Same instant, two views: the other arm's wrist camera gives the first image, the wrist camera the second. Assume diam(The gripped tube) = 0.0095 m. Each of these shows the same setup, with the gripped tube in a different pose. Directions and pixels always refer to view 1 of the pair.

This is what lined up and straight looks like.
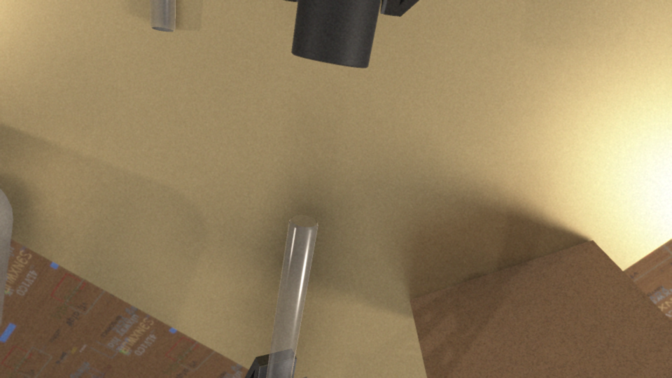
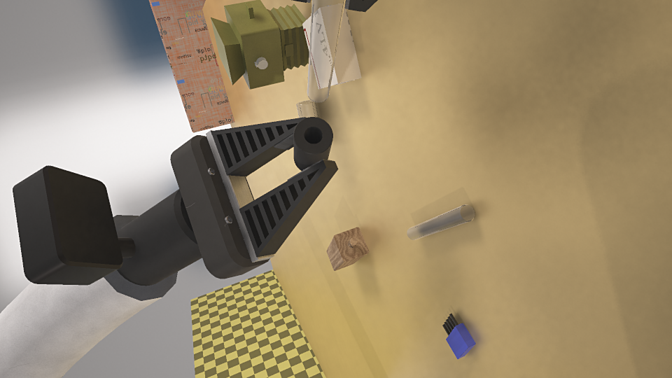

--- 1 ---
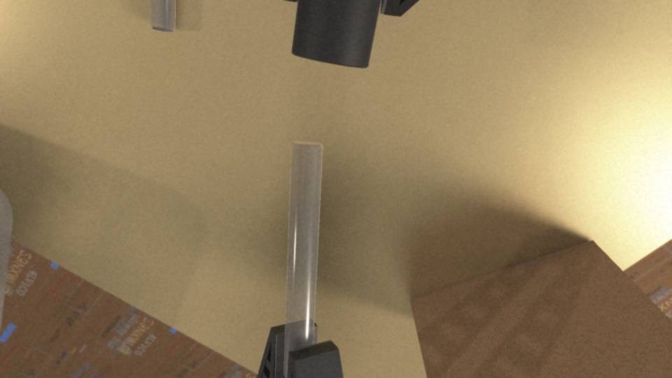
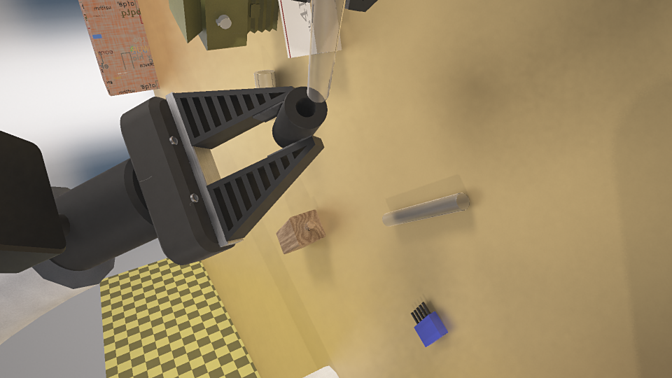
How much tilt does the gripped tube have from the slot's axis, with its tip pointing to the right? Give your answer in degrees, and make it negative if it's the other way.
-6
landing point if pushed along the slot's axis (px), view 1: [320, 59]
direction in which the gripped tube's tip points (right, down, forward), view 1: [0.06, -0.98, -0.20]
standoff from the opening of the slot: 24.3 mm

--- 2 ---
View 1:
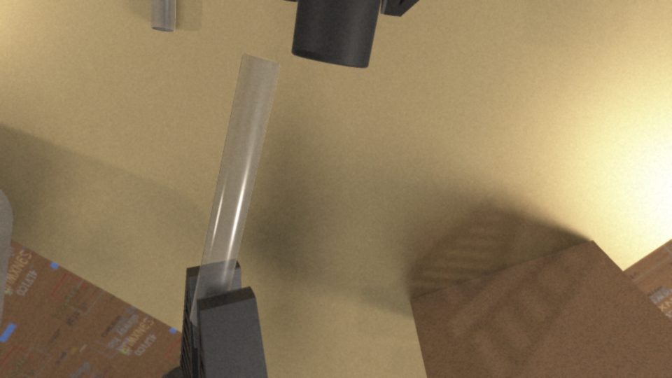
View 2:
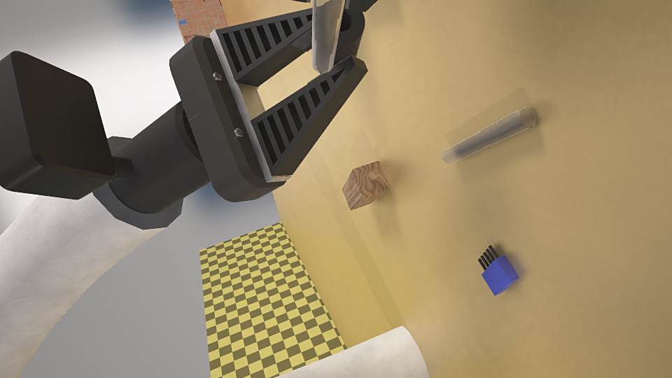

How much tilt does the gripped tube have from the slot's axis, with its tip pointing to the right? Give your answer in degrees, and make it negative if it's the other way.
6
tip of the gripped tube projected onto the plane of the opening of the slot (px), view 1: [262, 52]
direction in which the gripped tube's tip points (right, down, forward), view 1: [0.27, -0.92, -0.29]
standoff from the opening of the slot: 1.2 mm
